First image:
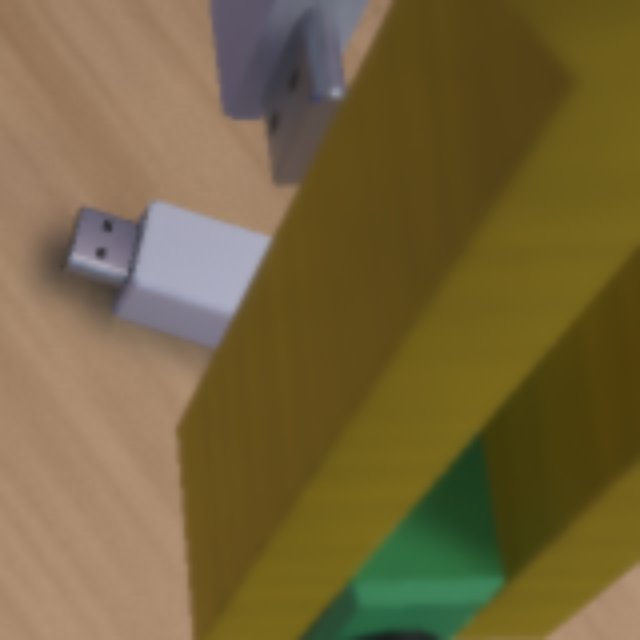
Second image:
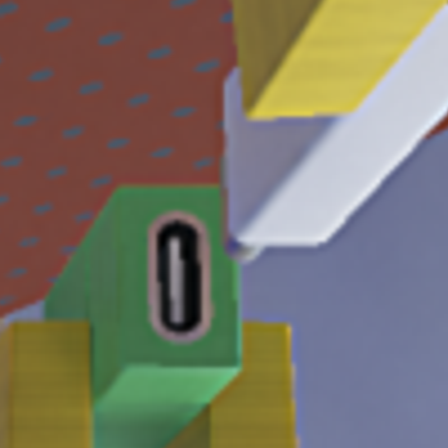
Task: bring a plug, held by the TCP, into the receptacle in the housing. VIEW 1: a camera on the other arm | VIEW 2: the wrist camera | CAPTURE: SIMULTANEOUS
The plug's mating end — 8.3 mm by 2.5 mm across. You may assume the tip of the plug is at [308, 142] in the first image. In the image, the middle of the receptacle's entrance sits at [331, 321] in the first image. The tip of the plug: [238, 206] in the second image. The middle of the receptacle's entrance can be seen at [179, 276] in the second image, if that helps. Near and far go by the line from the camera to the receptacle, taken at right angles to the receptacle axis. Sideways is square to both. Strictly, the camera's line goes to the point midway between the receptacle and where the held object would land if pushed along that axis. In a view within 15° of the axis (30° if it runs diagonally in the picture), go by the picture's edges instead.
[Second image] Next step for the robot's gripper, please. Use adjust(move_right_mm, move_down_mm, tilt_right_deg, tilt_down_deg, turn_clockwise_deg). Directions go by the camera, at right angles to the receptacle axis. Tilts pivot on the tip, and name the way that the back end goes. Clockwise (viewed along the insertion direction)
adjust(0.0, -0.2, 0, 0, 0)
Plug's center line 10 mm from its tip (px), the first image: [292, 18]
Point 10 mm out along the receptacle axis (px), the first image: [313, 190]
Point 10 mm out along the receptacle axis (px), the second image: [221, 223]
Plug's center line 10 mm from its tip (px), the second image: [290, 141]
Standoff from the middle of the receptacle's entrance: 13 mm
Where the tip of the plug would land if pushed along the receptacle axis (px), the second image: [179, 279]
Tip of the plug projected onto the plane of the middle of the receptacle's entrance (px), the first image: [332, 319]
